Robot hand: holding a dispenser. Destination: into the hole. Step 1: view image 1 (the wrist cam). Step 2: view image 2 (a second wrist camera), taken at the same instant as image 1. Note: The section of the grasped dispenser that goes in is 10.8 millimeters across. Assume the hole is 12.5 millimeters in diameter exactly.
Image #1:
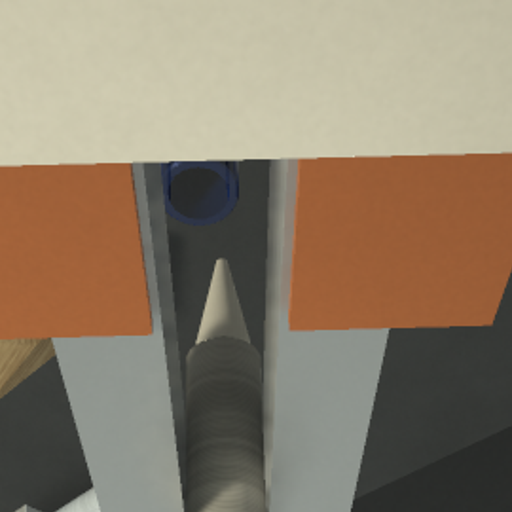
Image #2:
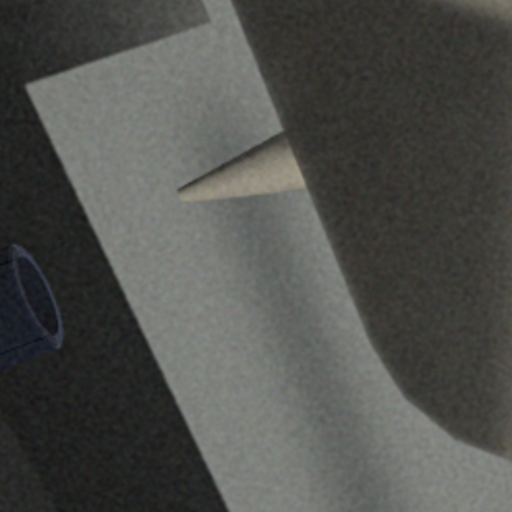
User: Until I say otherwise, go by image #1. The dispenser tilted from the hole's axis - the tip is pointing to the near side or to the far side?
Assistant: near side

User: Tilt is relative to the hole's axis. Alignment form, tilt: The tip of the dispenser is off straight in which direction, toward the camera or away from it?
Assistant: The tip is off straight by 4° toward the camera.

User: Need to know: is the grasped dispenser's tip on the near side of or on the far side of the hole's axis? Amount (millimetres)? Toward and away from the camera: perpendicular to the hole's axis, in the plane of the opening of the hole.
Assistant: 6 mm to the near side

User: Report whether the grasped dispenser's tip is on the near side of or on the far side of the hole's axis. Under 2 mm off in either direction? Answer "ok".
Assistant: near side
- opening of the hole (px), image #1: (198, 194)
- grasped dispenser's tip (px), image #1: (221, 262)
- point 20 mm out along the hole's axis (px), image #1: (200, 268)
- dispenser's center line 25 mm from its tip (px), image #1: (223, 375)
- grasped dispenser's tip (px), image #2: (179, 196)
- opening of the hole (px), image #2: (38, 295)
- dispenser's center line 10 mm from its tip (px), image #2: (245, 175)
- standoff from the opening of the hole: 24 mm
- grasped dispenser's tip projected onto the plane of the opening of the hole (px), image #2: (15, 256)
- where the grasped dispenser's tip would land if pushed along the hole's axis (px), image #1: (218, 169)

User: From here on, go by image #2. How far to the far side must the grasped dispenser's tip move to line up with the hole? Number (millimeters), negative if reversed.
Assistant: 3

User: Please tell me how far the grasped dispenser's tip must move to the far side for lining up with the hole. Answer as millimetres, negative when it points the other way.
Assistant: 3
